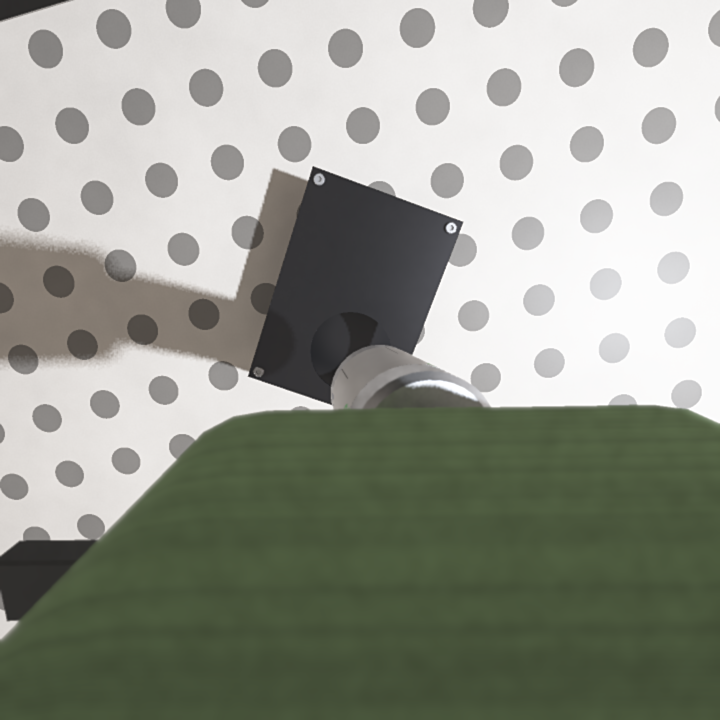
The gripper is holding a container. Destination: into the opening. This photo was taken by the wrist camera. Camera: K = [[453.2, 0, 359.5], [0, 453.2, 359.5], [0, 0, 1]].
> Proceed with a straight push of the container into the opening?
Not yet. Tilt the container's rear end 8 degrees left and 5 degrees down in the image, pivoting on its leading end. Shift the container 13.5 mm left. Then push it straight in.
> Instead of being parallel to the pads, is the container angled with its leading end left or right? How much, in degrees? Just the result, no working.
left, 8 degrees
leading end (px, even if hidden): (377, 391)
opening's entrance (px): (350, 352)
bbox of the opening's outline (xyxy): [310, 312, 391, 391]
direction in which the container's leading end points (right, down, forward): [-0.13, -0.12, 0.98]
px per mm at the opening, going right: 1.8
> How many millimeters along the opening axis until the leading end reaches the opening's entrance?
Hard to tell when looking along the axis: probably 69 to 96 mm. A look from the side would settle it.
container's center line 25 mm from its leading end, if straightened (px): (379, 411)
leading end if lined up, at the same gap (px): (343, 391)
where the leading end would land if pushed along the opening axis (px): (374, 352)
